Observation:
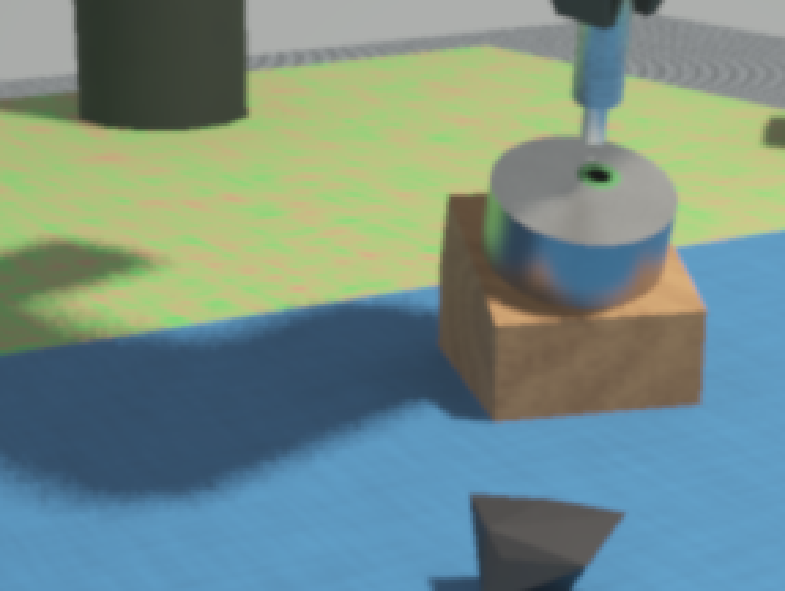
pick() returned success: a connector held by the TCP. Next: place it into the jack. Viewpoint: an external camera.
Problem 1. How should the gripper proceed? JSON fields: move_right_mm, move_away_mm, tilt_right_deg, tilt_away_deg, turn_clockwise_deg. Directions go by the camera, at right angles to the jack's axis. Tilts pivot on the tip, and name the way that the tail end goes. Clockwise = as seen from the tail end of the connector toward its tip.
{"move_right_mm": 2.7, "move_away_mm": -0.4, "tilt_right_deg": 3, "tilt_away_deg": -1, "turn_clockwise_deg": 0}
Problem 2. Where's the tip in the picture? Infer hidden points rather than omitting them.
(591, 141)
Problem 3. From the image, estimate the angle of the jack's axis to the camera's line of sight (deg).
57 degrees
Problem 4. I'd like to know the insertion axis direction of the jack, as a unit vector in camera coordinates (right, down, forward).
[-0.14, 0.77, 0.62]
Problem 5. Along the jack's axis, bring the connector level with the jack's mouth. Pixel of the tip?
(586, 172)
